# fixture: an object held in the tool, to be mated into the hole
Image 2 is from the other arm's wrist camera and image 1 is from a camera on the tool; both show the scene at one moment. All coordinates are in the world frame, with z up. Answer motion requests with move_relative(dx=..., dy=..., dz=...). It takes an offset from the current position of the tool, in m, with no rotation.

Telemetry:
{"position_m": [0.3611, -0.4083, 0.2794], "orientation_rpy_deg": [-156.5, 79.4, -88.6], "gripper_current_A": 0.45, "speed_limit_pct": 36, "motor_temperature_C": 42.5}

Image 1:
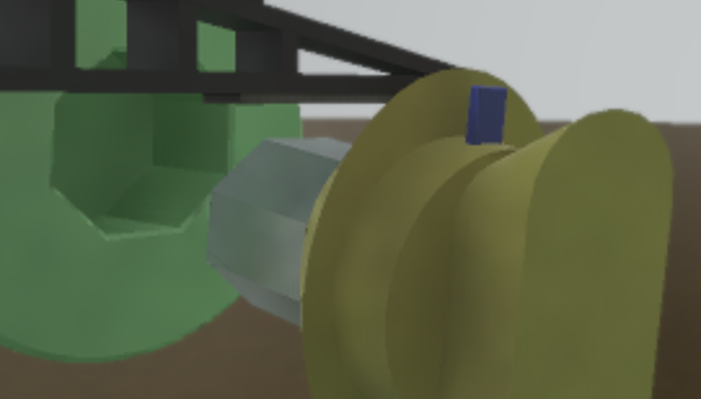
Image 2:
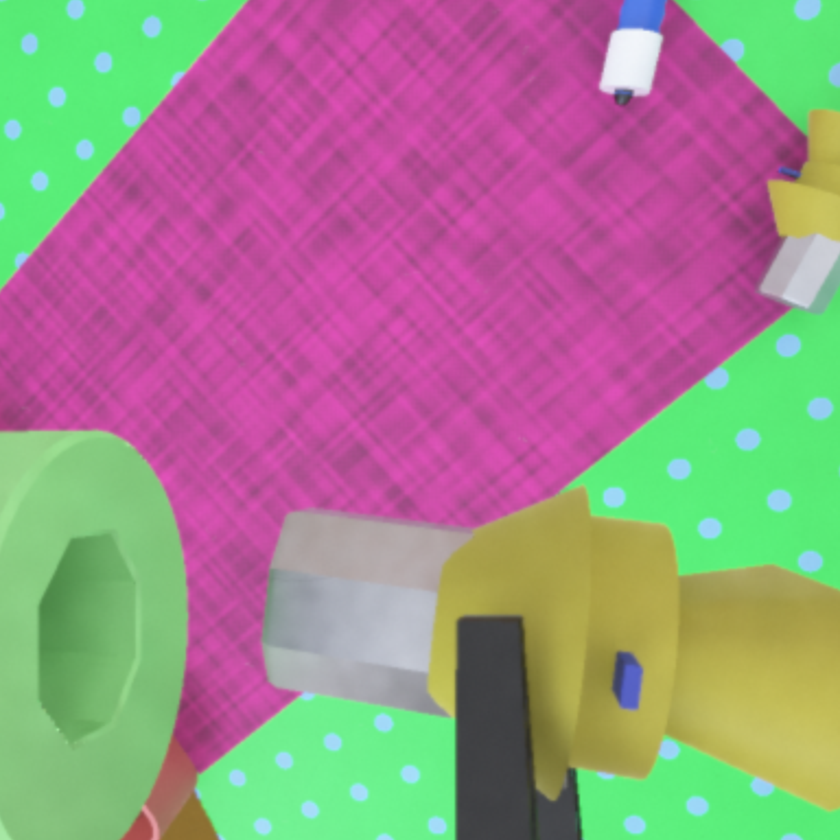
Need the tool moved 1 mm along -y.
move_relative(dx=0.0000, dy=-0.0010, dz=0.0000)
